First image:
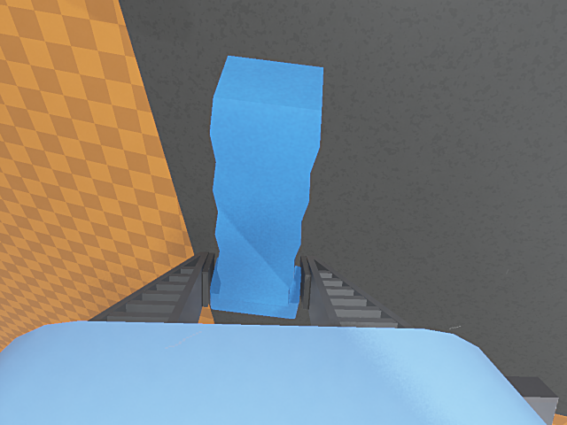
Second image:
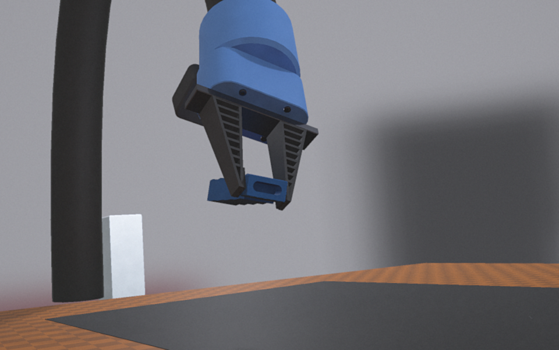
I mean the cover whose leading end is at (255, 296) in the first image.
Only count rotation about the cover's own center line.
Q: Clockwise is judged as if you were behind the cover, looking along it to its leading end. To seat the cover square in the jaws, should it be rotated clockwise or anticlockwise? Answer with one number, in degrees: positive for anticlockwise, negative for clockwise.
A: 5
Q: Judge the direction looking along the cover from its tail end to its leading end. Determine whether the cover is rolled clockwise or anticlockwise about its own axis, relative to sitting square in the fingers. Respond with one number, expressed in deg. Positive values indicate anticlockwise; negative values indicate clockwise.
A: -5
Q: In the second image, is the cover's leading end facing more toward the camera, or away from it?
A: Toward
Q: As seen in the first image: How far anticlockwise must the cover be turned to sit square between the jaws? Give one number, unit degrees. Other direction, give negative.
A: 5
